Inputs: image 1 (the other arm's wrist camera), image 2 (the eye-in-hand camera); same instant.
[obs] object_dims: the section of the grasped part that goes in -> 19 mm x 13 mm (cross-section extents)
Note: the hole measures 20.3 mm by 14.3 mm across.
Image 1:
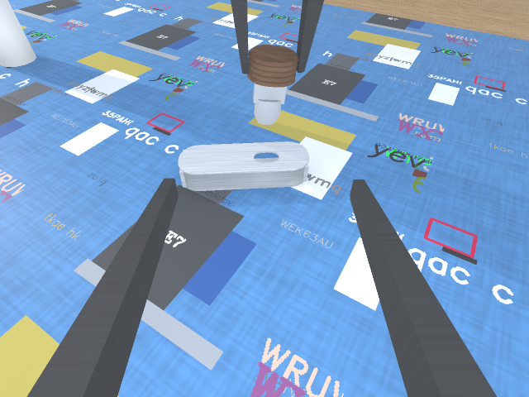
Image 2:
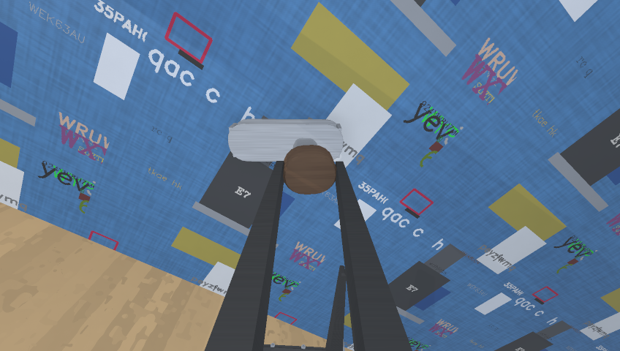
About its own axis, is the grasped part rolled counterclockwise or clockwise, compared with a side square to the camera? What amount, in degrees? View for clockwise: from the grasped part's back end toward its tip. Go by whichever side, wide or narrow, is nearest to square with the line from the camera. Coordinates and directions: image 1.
Counterclockwise, 8°

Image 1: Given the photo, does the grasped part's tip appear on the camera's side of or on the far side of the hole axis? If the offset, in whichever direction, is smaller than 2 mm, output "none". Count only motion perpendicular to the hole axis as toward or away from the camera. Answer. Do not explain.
Far side

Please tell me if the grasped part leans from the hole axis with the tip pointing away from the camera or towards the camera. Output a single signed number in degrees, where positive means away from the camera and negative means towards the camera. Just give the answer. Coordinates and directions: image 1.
+1

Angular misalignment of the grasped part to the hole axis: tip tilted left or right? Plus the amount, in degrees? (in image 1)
Left, 5°

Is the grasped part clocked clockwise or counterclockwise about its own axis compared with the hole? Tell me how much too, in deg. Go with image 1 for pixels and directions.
0°

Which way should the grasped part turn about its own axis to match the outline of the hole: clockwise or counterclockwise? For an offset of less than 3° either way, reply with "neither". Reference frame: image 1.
neither
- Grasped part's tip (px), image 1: (266, 121)
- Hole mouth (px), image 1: (266, 156)
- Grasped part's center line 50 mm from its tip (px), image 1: (273, 54)
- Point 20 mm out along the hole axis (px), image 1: (266, 135)
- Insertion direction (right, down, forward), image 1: [-0.01, 0.69, 0.73]
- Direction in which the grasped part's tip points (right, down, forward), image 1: [-0.10, 0.67, 0.74]
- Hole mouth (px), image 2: (305, 145)
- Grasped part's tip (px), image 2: (304, 144)
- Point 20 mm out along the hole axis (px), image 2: (304, 154)
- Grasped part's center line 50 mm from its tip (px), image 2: (310, 175)
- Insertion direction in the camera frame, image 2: [0.00, -0.46, 0.89]
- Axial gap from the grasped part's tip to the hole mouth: 26 mm
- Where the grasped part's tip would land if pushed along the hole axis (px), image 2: (305, 134)
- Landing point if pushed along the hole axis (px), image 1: (265, 148)

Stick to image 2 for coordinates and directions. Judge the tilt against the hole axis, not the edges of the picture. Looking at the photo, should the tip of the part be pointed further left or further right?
It should be pointed further right.
